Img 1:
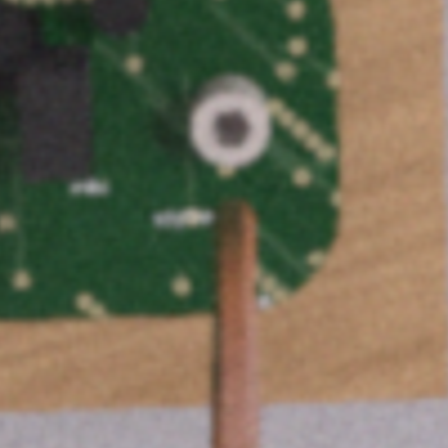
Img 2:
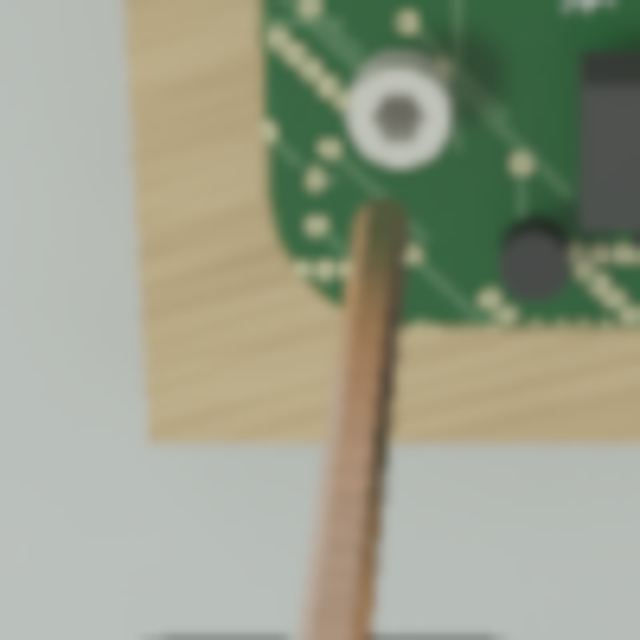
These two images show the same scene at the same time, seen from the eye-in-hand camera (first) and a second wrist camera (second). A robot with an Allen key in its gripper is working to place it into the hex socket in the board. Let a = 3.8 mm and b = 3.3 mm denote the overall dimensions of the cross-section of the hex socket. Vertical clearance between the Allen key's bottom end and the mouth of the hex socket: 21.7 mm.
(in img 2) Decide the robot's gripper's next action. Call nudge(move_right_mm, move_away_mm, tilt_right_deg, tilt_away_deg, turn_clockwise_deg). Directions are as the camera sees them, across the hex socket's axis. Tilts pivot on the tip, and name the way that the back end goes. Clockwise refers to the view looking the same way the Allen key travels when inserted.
nudge(0.2, 0.1, 0, 0, 0)
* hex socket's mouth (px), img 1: (230, 129)
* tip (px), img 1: (233, 215)
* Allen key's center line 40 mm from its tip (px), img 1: (235, 412)
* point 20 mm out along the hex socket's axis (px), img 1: (231, 206)
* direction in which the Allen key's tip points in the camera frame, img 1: [0.04, -0.26, 0.96]
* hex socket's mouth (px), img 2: (399, 118)
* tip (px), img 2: (383, 219)
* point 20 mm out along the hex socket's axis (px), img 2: (387, 213)
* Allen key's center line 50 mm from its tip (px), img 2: (342, 572)
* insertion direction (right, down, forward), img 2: [0.00, -0.44, 0.90]
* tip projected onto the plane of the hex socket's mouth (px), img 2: (396, 116)
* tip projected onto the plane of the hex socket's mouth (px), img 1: (232, 130)
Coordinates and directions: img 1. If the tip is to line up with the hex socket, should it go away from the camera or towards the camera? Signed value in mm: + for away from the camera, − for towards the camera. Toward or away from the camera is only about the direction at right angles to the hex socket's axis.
-0.1
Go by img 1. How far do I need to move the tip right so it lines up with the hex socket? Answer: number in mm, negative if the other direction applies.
-0.2
